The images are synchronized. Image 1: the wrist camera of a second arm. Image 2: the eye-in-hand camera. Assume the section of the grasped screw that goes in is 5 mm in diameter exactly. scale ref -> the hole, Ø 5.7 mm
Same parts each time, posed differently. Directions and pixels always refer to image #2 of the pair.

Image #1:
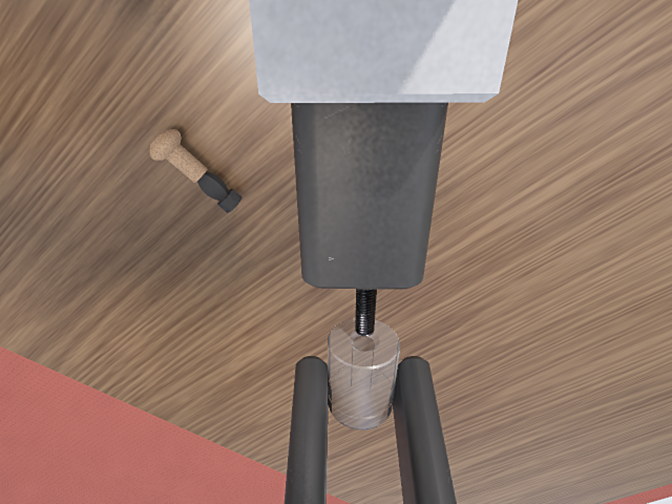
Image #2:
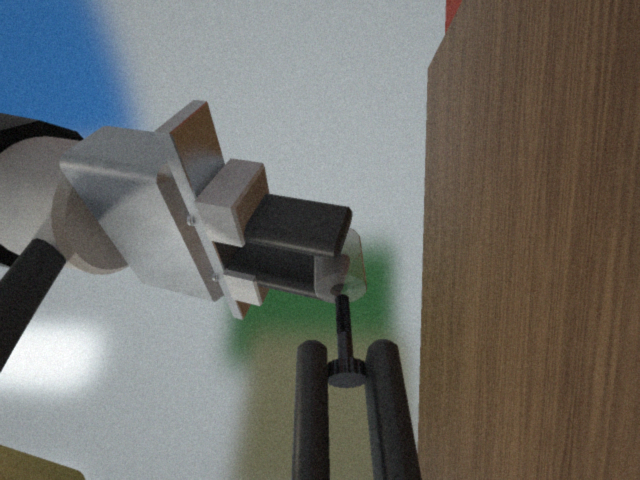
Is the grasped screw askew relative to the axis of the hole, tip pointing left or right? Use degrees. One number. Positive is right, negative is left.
1
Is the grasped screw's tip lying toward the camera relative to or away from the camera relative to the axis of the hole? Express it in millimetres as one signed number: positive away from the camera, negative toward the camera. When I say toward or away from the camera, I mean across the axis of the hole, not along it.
0
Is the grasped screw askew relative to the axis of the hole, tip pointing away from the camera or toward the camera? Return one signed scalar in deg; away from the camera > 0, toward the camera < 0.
1
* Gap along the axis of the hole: 3 mm

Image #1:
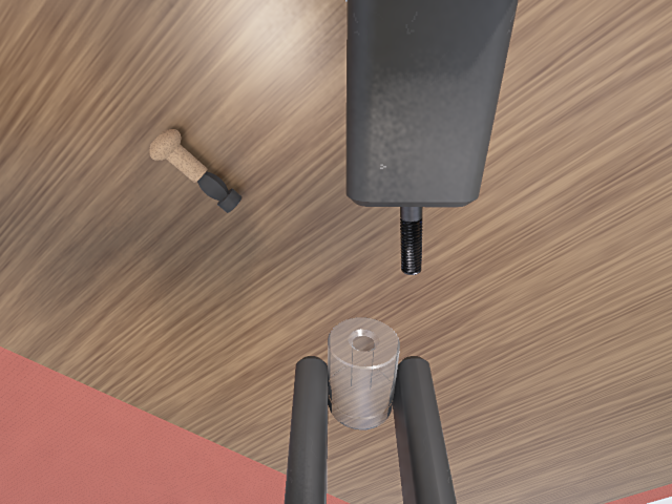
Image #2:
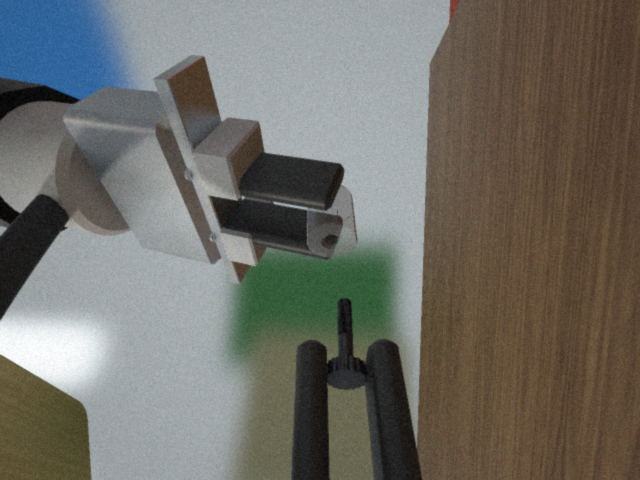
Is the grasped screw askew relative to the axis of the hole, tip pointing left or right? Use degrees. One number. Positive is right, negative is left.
2
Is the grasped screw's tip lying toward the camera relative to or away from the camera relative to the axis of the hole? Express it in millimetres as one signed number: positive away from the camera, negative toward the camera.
11
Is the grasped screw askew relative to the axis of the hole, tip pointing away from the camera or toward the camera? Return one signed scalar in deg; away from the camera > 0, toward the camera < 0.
7
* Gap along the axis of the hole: 19 mm

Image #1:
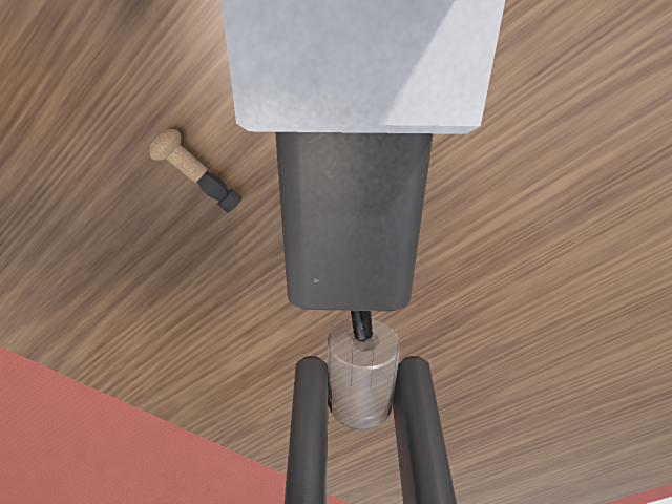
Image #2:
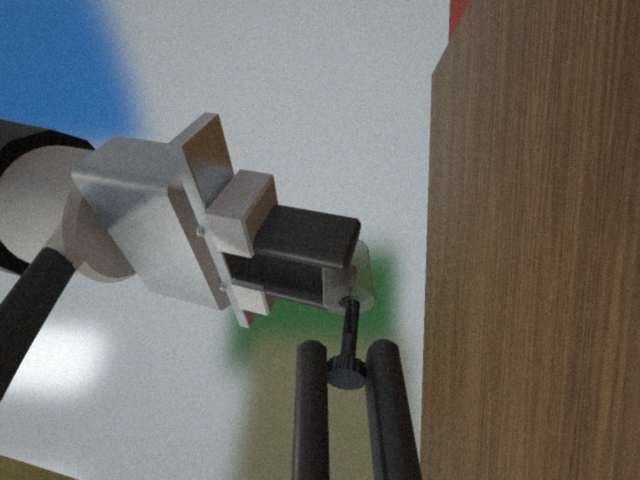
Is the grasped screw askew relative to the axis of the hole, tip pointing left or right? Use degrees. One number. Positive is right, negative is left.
8
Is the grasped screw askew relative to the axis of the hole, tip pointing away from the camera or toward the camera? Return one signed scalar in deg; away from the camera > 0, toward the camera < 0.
8
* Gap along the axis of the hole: 1 mm

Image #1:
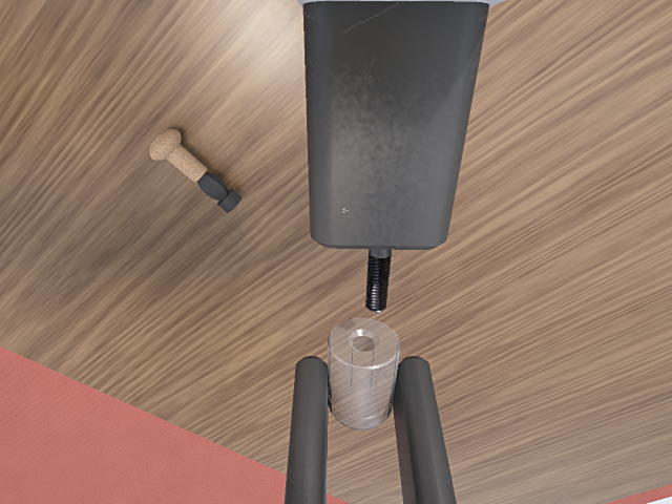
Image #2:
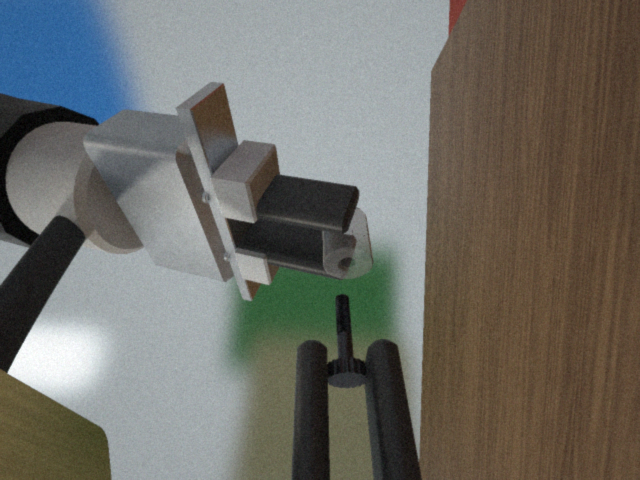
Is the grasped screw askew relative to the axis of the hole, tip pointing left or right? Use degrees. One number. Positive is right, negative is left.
0
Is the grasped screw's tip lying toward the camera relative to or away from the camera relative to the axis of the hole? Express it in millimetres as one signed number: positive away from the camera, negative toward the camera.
2
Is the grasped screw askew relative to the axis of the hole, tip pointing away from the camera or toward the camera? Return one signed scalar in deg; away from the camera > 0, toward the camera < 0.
0
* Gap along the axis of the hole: 13 mm
